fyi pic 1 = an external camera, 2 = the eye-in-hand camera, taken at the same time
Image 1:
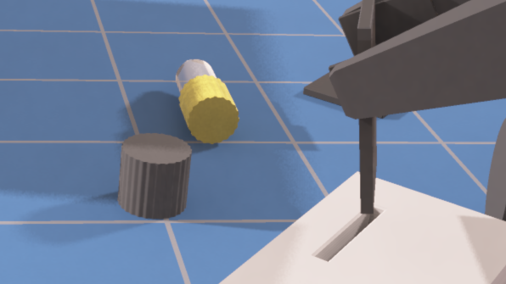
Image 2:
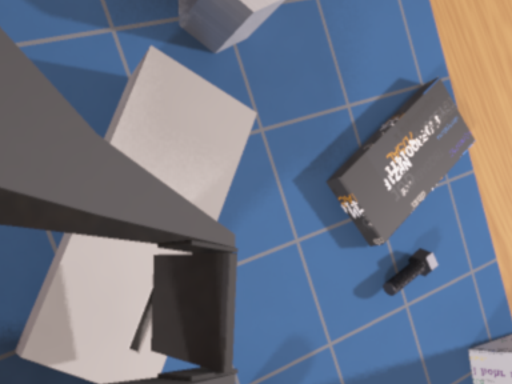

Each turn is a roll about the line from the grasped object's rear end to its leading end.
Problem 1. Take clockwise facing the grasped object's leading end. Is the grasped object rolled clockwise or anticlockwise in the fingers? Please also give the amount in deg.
0°
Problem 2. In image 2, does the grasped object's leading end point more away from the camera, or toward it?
Away
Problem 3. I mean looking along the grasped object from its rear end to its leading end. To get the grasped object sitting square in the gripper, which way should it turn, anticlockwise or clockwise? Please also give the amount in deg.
0°
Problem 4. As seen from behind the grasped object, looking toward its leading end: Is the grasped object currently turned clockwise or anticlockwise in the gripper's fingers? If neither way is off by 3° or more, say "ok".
ok
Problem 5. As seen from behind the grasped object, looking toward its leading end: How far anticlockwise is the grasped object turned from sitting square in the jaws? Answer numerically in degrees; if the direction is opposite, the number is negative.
0
